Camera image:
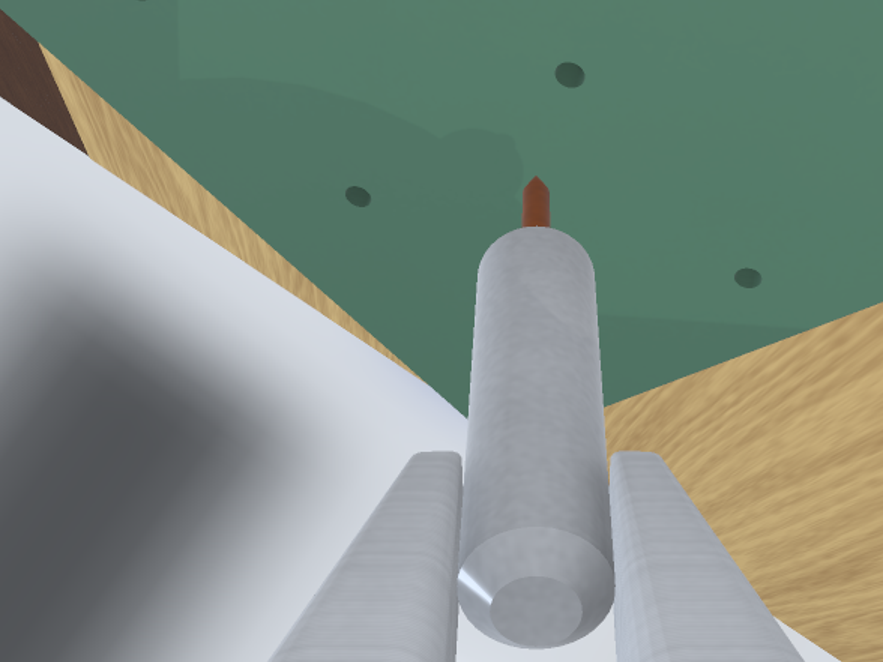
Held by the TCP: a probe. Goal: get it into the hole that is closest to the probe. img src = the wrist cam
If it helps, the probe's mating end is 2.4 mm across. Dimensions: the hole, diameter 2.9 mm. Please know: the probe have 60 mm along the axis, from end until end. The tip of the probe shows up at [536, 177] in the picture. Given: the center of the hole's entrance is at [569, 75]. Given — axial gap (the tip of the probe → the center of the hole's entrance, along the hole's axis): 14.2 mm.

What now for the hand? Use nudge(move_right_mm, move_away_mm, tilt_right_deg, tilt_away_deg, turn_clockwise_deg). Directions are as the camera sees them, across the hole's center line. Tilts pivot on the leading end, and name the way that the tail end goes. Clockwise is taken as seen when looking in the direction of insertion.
nudge(0.2, -0.4, -7, 21, 0)
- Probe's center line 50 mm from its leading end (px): [536, 505]
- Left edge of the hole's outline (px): [555, 70]
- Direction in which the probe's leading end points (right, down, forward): [0.00, -0.61, 0.79]
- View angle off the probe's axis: 24°
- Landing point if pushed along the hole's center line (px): [567, 77]
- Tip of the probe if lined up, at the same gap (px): [538, 175]
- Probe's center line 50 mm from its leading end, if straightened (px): [389, 647]
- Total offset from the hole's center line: 0.4 mm
